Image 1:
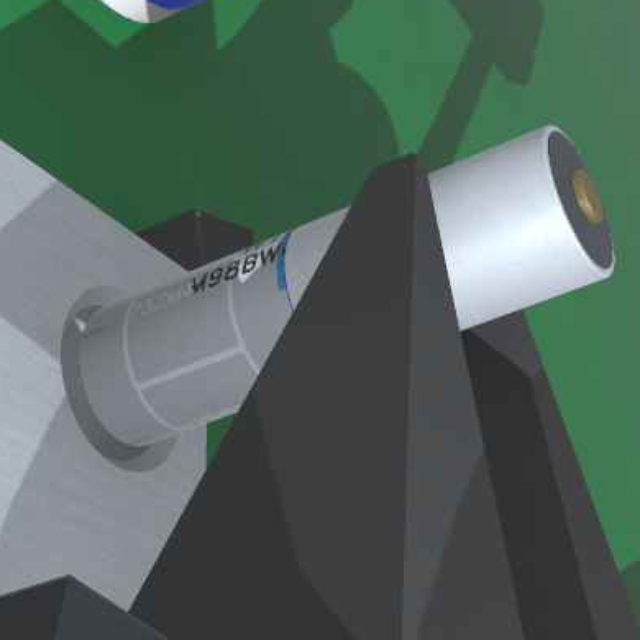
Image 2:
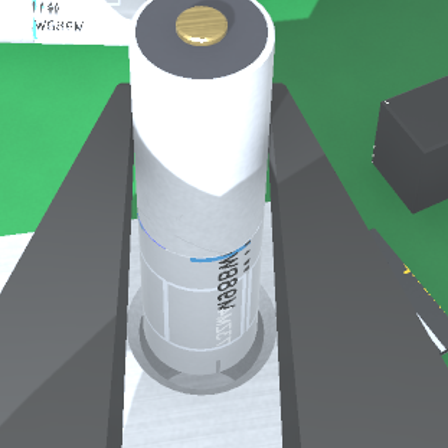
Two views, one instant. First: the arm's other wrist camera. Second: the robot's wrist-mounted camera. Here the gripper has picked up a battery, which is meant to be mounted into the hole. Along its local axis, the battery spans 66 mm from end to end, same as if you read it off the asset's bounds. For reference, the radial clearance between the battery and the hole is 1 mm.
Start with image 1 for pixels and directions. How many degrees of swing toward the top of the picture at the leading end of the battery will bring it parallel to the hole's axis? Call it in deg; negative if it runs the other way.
0

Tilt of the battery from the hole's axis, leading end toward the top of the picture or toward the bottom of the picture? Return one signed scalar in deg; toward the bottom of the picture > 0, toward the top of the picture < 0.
0

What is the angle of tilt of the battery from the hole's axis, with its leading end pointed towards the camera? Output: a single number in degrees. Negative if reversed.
0

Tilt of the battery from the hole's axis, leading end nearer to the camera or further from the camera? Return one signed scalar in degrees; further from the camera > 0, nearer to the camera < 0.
0

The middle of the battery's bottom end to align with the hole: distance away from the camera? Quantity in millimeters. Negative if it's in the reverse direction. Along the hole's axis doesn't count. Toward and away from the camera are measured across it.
0.2
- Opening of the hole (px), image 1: (125, 376)
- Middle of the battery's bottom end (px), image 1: (125, 375)
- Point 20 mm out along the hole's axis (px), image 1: (253, 326)
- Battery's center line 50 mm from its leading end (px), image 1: (465, 243)
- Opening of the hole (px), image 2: (201, 323)
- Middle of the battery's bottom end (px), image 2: (200, 322)
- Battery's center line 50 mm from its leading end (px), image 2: (201, 111)
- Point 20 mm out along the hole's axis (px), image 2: (202, 247)
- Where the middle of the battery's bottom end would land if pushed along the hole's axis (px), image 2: (200, 323)
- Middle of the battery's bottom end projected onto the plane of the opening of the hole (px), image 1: (124, 375)
